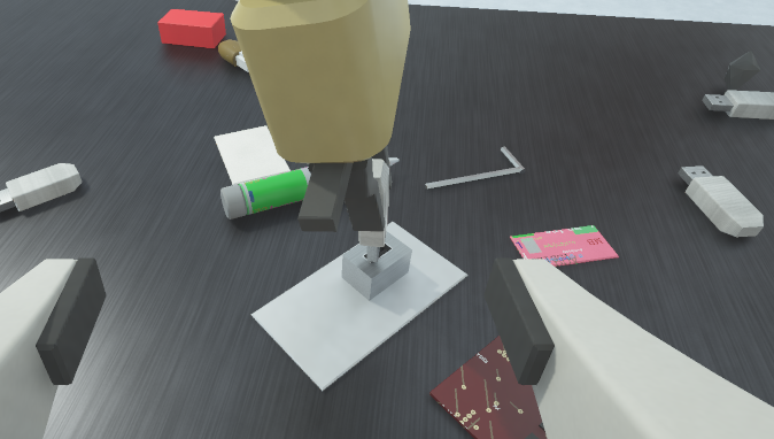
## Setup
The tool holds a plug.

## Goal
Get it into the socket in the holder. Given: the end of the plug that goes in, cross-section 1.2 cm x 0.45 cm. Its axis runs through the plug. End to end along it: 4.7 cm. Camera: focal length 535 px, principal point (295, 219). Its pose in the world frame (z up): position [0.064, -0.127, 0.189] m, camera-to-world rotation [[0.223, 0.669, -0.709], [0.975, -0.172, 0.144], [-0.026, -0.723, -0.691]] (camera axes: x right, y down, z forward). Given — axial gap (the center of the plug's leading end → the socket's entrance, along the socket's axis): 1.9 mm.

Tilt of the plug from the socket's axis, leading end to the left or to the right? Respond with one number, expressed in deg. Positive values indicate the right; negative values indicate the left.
+4.4

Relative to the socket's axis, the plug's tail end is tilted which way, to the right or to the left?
left

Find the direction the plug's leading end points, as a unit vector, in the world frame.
[-0.02, 0.09, -1.00]

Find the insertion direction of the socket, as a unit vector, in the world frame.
[0.00, 0.00, -1.00]

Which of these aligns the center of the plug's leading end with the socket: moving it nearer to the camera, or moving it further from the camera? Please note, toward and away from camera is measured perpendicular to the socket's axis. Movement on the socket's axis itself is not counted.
further

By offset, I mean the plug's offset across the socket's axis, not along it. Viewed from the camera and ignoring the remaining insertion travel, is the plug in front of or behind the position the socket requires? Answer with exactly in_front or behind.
in_front

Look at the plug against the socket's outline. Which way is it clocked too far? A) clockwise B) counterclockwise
B

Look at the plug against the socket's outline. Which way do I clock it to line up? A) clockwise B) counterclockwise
A

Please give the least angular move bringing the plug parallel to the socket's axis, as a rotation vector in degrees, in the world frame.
[-5, -1, 0]

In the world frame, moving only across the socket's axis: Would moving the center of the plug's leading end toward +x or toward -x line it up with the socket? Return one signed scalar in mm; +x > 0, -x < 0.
-0.6

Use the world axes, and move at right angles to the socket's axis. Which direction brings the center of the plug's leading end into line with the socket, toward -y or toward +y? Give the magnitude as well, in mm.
2.0 mm +y

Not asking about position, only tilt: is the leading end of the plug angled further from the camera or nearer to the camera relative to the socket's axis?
further

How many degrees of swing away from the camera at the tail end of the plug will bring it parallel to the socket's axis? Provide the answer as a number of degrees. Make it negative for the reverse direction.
+3.1

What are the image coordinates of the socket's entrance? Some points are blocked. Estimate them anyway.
(377, 252)

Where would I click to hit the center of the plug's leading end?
(374, 251)

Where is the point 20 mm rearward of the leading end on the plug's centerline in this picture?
(373, 219)

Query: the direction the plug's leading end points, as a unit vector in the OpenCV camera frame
[0.11, 0.69, 0.71]

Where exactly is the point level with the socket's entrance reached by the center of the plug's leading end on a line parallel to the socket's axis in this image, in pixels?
(373, 254)
